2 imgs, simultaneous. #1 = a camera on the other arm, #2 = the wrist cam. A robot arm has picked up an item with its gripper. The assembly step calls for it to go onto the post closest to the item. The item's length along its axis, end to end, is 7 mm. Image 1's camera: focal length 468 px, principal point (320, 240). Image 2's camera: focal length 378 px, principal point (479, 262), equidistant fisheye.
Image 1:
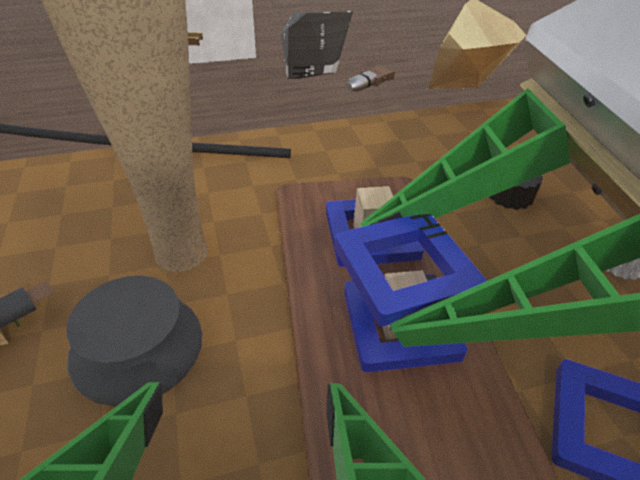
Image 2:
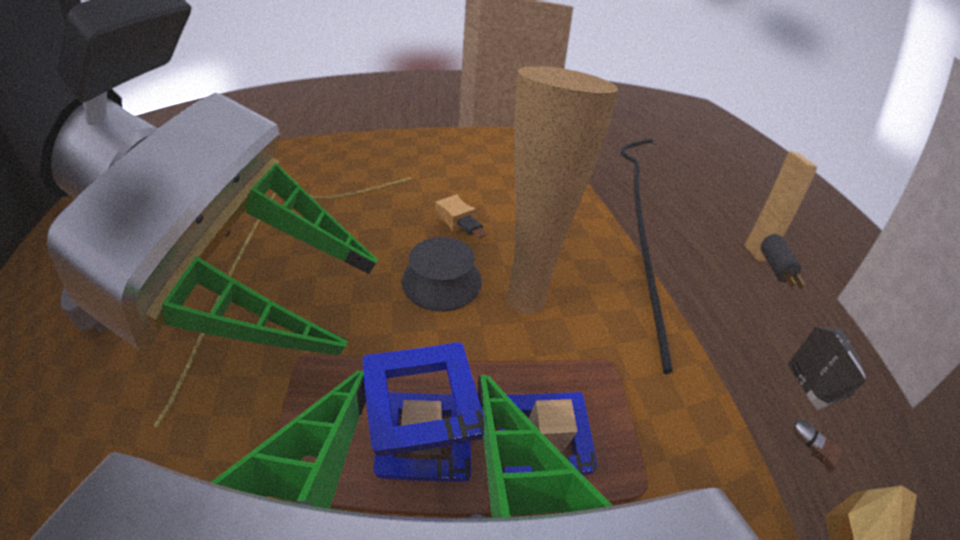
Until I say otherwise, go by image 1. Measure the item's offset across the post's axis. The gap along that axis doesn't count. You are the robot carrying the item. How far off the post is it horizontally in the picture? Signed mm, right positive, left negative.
-3 mm
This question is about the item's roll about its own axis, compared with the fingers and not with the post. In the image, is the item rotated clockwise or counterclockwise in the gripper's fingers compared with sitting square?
counterclockwise
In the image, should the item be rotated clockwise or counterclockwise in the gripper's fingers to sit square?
clockwise
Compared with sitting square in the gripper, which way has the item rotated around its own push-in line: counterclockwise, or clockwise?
It has rotated counterclockwise, by 13 degrees.
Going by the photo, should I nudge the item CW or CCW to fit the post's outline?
Nudge it 13° CW.
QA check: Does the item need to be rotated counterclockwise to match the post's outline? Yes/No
No
